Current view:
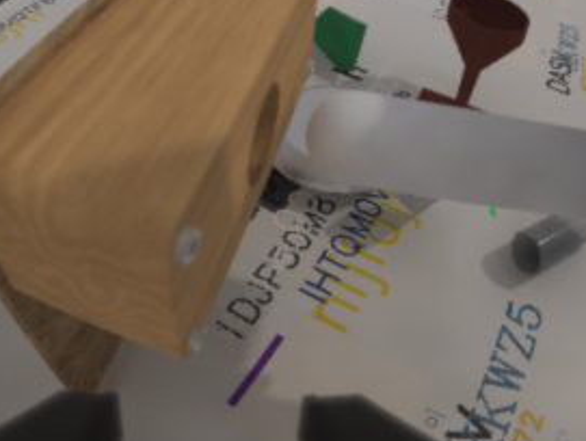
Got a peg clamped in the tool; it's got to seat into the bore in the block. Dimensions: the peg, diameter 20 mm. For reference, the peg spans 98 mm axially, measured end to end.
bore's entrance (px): (264, 135)
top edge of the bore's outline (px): (277, 82)
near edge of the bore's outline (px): (254, 133)
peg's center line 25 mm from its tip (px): (421, 148)
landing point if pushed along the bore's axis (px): (265, 120)

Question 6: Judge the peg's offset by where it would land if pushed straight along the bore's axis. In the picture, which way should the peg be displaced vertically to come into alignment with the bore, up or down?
Down

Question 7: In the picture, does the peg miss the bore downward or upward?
It misses upward in the picture.

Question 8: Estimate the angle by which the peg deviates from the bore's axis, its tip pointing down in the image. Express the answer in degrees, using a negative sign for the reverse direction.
3

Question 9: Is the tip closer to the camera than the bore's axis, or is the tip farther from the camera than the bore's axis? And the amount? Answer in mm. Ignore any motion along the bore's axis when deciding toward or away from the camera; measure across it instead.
Unclear from this view: probably between 9.0 mm closer and 3.0 mm farther. I'd look again from closer, or from another side.

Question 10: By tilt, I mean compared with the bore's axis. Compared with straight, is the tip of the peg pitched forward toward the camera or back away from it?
The tip is pitched forward toward the camera.
